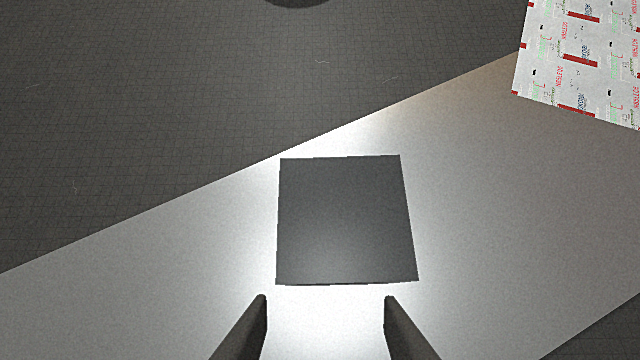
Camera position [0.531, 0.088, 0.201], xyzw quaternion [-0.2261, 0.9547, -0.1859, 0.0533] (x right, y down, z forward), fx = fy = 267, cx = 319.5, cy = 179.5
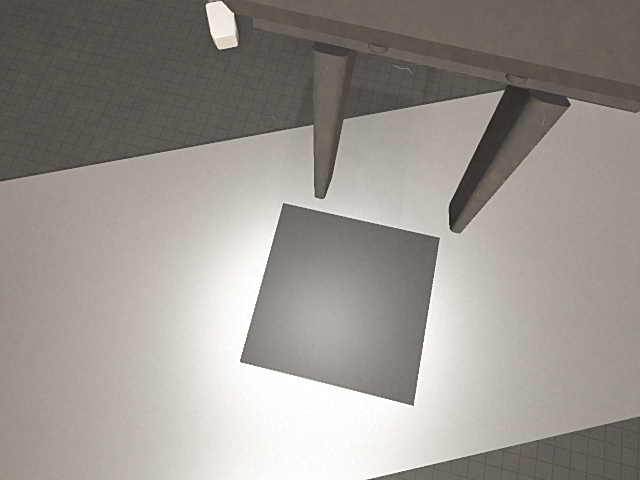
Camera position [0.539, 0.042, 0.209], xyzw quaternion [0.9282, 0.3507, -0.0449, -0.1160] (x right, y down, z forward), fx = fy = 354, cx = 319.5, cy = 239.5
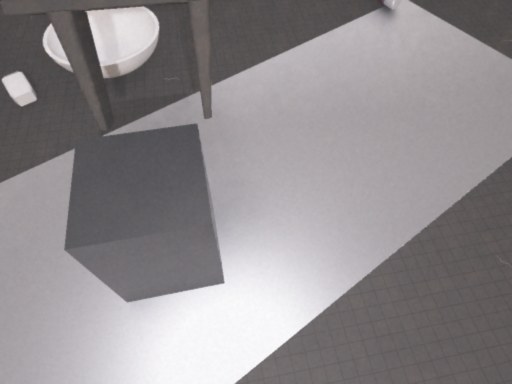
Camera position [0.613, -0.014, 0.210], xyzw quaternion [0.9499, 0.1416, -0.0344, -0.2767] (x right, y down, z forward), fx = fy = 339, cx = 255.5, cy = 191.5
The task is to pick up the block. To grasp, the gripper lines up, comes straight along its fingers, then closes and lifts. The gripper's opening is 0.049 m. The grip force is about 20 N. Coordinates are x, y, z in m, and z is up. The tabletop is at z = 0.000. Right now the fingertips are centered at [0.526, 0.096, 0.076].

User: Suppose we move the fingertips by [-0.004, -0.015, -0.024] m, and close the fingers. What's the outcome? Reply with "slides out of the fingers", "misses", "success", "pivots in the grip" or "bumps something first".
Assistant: bumps something first

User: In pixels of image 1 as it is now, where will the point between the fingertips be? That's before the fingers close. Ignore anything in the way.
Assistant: [344, 285]

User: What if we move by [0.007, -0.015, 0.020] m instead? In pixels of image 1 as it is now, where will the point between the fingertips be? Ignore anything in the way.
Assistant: [326, 269]

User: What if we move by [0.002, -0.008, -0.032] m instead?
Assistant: [328, 292]
